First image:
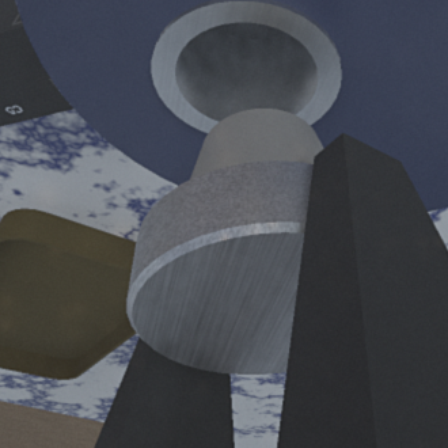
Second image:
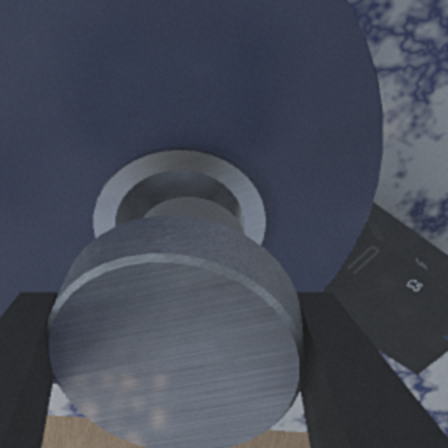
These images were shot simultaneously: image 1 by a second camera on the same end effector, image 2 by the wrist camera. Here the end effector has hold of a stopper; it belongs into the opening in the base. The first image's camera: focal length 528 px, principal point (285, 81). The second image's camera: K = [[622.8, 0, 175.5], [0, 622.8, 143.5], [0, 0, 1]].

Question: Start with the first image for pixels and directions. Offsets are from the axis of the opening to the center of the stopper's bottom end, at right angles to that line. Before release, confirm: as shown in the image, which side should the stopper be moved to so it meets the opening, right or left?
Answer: Left

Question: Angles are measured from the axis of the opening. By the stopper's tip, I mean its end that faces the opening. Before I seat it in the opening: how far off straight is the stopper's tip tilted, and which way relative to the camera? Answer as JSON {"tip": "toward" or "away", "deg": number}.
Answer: {"tip": "away", "deg": 5}

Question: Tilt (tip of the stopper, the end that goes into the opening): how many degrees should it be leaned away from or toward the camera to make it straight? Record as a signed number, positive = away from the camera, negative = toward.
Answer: -5°

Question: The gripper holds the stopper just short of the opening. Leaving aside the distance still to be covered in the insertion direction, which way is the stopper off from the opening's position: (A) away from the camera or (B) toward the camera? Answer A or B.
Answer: A

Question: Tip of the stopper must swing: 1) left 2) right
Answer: 2
